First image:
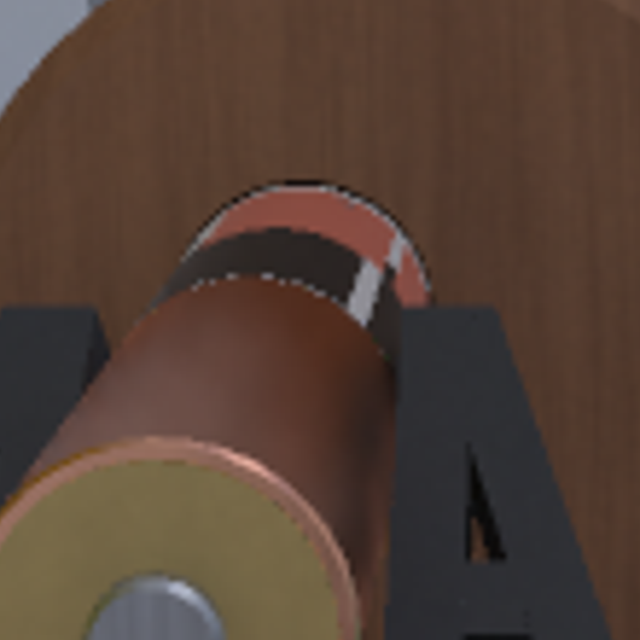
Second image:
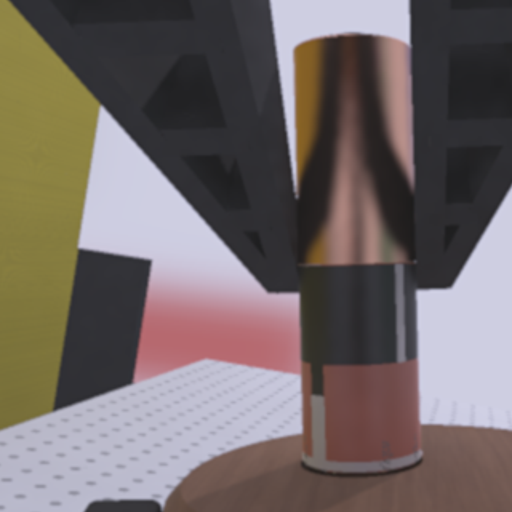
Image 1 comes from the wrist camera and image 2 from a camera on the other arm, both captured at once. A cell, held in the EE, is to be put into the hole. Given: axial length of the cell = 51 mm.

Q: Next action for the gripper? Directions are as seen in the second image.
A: It's lined up and straight, so slide it straight in.
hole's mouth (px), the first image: [303, 308]
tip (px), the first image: [303, 308]
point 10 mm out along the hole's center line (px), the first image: [282, 352]
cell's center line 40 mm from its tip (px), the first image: [199, 542]
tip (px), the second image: [362, 459]
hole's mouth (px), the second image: [361, 460]
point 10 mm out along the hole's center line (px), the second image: [359, 377]
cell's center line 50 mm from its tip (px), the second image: [351, 47]
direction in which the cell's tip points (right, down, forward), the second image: [0.03, 1.00, -0.02]
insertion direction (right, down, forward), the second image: [0.03, 1.00, -0.02]
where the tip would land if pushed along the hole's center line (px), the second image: [362, 460]
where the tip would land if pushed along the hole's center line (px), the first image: [303, 307]
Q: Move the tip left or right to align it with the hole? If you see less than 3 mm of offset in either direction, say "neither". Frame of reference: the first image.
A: neither
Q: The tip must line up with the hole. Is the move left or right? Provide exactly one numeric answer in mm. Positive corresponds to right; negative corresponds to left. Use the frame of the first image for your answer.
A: 0
